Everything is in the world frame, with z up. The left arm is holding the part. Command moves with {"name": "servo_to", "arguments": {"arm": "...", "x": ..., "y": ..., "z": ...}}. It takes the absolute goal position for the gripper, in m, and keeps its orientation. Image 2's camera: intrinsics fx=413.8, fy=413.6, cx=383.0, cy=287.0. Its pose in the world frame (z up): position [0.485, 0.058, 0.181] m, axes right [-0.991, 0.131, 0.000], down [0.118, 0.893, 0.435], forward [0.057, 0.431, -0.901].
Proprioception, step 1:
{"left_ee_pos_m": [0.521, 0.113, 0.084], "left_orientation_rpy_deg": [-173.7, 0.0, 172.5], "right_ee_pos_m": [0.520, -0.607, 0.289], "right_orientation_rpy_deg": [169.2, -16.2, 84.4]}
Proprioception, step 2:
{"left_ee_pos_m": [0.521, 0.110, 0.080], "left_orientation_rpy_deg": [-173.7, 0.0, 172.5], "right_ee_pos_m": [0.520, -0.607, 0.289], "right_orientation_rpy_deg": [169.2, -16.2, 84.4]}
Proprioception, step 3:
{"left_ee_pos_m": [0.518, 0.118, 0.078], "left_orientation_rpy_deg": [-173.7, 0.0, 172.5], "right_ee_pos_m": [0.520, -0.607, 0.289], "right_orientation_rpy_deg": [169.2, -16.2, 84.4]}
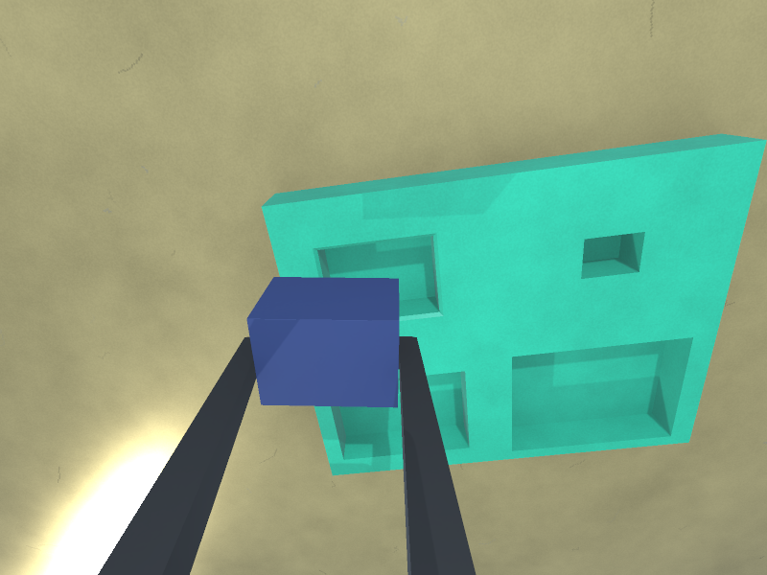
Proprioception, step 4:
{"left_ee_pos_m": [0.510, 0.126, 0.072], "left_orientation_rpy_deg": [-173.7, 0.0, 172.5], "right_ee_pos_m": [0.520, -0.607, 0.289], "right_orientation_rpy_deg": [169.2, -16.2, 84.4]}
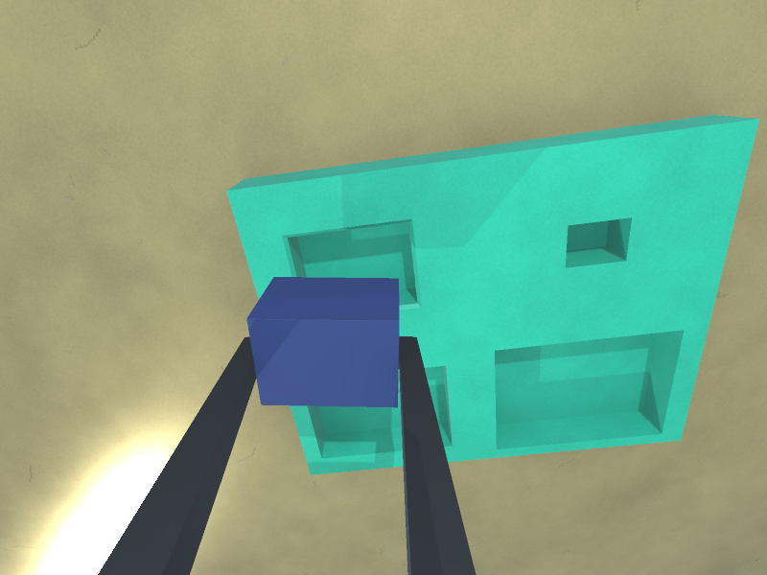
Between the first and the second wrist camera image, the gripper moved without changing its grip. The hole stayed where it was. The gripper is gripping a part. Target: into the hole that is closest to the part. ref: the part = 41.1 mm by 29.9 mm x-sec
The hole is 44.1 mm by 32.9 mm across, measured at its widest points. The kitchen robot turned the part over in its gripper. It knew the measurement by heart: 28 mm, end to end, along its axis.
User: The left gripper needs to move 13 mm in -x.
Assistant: {"name": "servo_to", "arguments": {"arm": "left", "x": 0.497, "y": 0.126, "z": 0.072}}
